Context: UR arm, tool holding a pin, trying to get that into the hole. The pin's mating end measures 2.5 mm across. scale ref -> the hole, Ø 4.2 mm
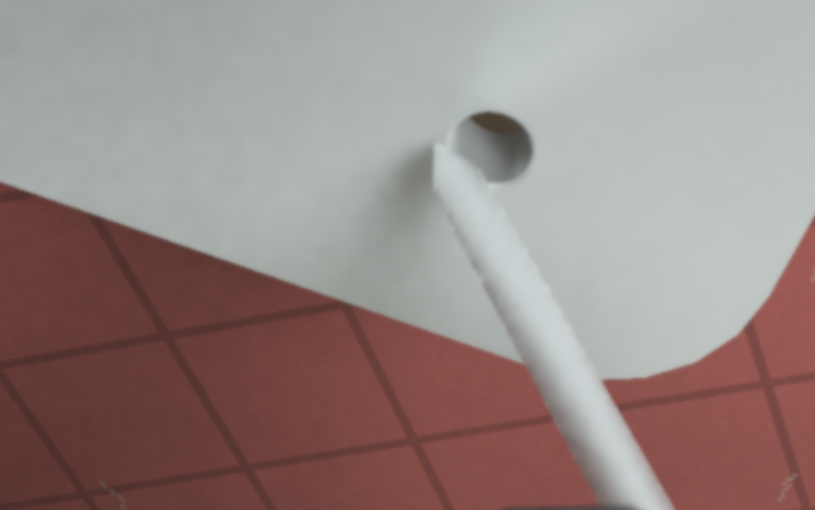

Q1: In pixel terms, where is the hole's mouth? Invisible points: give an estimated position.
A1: (491, 149)
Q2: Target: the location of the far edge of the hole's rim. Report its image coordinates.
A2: (484, 184)
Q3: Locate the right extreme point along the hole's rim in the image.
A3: (531, 159)
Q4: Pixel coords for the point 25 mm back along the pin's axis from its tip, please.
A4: (598, 438)
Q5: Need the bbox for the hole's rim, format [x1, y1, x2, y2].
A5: [449, 113, 532, 185]
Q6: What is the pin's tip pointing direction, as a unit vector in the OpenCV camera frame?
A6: [-0.39, -0.60, 0.69]
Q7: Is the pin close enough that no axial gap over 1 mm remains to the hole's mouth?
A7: yes
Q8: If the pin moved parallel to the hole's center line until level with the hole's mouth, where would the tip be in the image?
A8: (438, 144)
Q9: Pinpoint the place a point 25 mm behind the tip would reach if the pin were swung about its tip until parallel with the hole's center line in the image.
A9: (366, 462)
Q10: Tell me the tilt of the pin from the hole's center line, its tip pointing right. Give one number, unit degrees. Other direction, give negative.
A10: -21
